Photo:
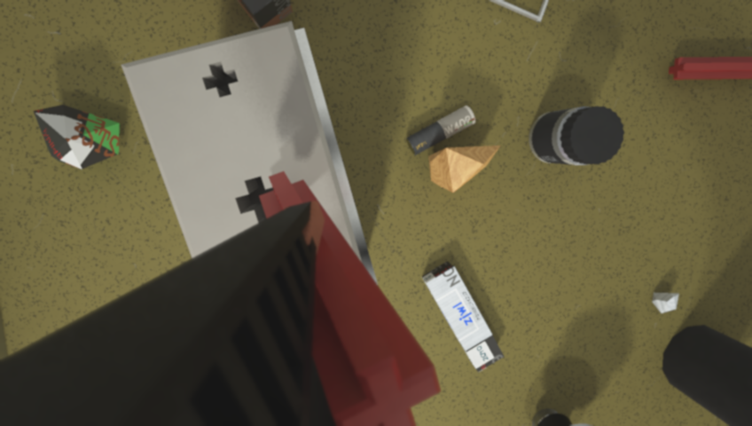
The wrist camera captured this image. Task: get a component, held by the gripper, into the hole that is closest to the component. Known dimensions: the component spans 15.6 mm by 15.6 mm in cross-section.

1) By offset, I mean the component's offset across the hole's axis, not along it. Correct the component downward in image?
Yes

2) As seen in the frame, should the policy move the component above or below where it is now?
Below

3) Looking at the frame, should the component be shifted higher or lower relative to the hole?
Lower

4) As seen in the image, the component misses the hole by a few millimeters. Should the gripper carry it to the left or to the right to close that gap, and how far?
To the left, 10 mm

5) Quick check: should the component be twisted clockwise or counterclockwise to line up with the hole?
clockwise

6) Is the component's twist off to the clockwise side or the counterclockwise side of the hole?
counterclockwise

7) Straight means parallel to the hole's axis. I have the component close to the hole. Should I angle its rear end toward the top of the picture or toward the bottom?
Top

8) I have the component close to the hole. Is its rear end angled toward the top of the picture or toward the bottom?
Bottom

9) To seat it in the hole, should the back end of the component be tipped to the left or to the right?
left

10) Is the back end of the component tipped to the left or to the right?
right

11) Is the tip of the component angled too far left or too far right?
Too far left
